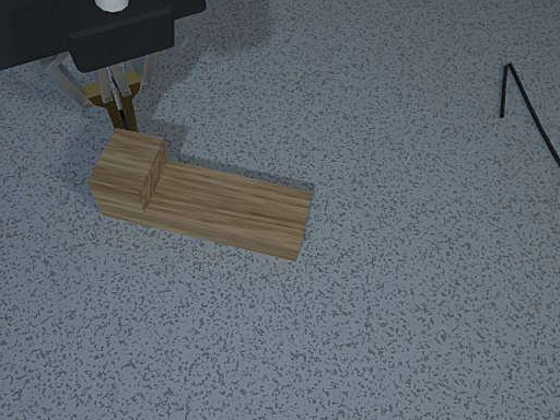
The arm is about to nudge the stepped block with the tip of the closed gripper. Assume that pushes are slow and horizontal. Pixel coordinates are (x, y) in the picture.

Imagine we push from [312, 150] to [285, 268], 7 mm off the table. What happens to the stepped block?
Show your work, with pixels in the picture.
In the picture, it goes mostly down.
The center of mass is at [188, 195]. Projected to the push's height, it's at [188, 200].
The push's line passes right of the center of mass.
Pushing down, right of the center of mass, turns it clockwise.
Answer: It slides, and turns clockwise by about 35° (seen from above).
